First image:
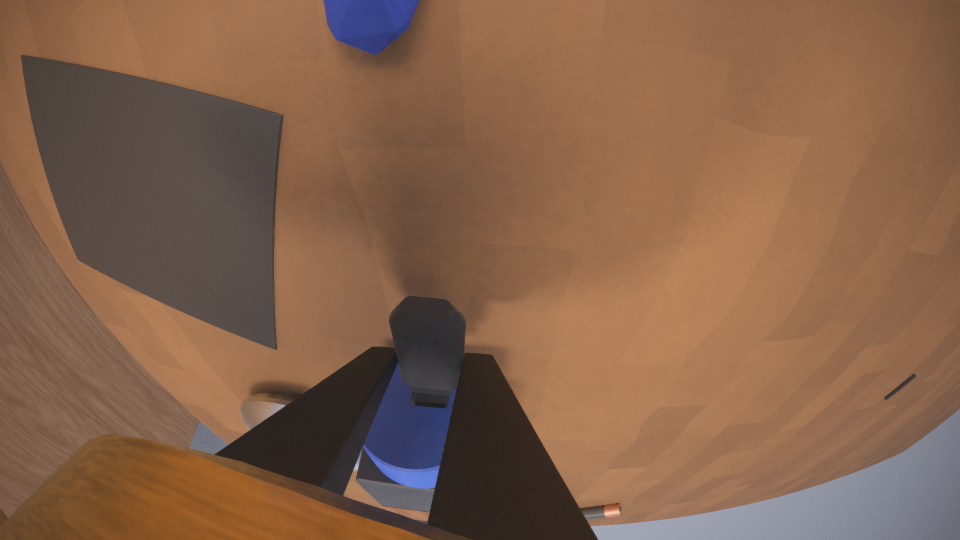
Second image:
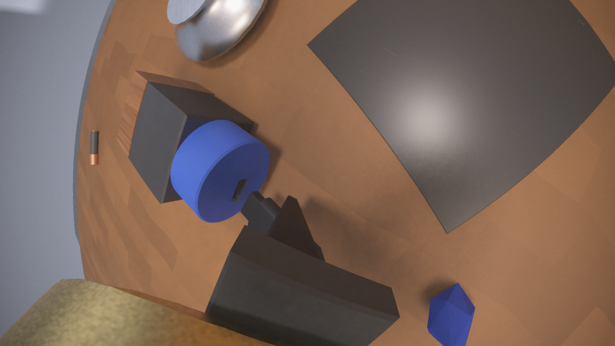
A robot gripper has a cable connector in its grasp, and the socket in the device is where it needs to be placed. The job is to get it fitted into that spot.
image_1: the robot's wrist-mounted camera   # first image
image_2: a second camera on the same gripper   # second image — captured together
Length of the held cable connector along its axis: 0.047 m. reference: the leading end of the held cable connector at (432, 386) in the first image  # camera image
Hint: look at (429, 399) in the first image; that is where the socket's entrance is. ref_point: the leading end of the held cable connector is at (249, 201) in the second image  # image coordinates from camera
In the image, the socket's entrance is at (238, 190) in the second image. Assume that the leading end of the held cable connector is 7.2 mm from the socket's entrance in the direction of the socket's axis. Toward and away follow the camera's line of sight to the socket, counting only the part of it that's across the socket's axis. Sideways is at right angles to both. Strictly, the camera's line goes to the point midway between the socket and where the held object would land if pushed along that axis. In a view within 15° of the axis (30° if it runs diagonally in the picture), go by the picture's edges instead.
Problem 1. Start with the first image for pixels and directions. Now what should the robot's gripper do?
Swing the cable connector's tail end 3° left and 6° away from the camera, pivoting on its leading end. Move the cable connector 2.0 mm left and 0.6 mm toward the camera. Then slide it straight in.
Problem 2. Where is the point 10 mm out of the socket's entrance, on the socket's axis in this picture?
(426, 385)
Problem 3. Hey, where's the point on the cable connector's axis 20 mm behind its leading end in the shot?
(430, 359)
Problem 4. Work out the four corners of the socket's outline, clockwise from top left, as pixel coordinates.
(411, 390), (449, 393), (447, 408), (409, 405)
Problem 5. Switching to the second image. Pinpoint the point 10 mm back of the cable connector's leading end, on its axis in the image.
(261, 215)
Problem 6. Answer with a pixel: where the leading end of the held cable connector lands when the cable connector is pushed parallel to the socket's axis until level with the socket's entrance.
(239, 193)
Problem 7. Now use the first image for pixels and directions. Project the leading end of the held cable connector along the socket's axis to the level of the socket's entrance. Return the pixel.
(434, 396)
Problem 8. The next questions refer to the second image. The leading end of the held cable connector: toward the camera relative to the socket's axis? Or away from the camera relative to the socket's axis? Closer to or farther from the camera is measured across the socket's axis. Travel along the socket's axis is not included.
Away
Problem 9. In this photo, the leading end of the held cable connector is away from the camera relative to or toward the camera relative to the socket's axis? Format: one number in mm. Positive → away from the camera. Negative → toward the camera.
2.0
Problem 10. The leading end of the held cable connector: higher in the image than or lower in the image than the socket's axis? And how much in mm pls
0.7 mm lower
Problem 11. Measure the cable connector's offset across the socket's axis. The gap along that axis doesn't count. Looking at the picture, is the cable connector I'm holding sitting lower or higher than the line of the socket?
lower
